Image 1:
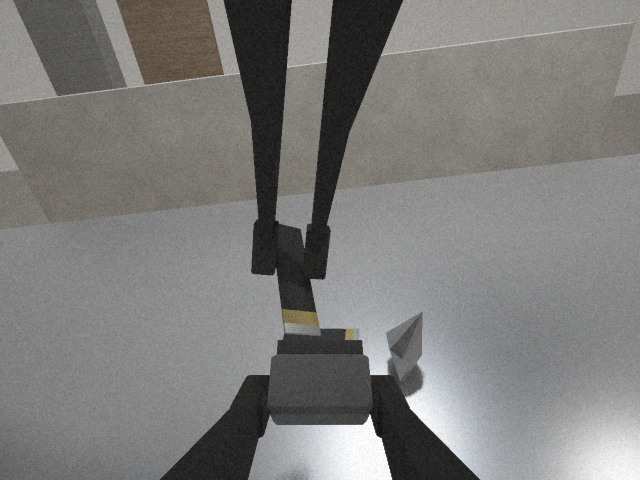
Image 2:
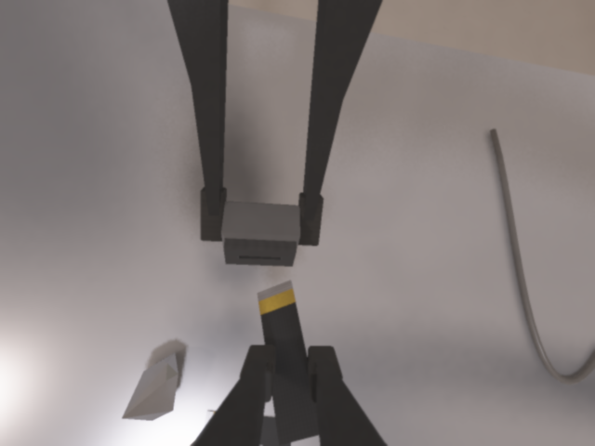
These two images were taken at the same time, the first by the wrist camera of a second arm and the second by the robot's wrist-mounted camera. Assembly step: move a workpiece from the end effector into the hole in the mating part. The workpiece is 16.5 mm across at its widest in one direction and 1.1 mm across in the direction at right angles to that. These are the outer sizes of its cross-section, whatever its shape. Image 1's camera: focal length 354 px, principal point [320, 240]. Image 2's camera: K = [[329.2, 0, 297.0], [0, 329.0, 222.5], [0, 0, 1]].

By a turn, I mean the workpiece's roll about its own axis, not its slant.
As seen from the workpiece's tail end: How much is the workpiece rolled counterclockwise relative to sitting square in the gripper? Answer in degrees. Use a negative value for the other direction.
25.9
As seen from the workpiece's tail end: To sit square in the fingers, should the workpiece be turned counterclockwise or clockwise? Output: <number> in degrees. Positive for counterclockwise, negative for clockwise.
-25.9
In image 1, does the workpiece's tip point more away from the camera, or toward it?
toward
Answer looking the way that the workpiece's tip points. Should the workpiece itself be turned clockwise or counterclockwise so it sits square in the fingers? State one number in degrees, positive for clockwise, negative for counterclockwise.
25.9
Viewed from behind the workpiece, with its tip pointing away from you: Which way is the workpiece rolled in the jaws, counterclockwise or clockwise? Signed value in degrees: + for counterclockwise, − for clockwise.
25.9
